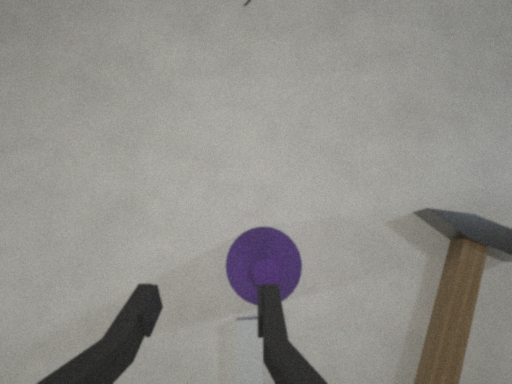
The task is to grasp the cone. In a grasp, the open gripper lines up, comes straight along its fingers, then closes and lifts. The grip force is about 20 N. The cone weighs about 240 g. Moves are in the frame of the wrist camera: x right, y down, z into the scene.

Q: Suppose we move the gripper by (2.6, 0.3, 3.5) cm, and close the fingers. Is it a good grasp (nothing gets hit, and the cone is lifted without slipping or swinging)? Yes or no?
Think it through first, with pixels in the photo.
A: Open fingertips: (224, 277) and (299, 277)
Their height above the table: 10.6 cm
Way in: clear.
The fingers overlap it by 1.8 cm from their tips.
Width at the pads: 2.7 cm
Once gripped, the pads press on it about 15° from head-on.
Weight: about 240 g
Center of mass: (264, 266)
The pads can hold that.
Answer: Yes

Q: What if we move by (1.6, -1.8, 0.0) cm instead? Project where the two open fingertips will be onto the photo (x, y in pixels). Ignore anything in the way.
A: (193, 257) and (291, 257)

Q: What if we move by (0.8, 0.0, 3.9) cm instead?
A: (196, 269) and (269, 269)

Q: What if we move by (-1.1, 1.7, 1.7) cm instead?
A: (152, 313) and (236, 313)

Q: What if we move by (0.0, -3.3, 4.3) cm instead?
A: (186, 217) and (257, 217)
